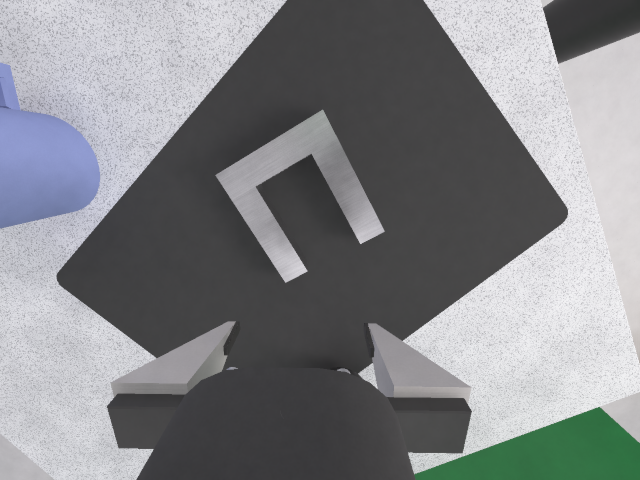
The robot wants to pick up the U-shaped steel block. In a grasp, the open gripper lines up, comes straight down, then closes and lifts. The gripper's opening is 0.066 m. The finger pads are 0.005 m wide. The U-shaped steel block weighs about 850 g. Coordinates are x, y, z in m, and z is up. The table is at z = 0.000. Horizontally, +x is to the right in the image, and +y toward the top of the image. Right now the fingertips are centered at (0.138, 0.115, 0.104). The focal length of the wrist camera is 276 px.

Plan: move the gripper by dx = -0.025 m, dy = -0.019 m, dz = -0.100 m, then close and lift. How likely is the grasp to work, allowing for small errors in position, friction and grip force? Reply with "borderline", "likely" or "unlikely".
unlikely

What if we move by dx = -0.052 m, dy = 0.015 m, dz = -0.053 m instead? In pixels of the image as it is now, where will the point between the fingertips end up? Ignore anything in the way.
(232, 262)

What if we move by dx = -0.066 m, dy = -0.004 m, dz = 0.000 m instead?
(180, 332)

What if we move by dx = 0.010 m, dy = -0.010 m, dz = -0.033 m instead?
(320, 309)

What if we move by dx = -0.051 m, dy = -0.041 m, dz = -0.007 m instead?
(219, 377)
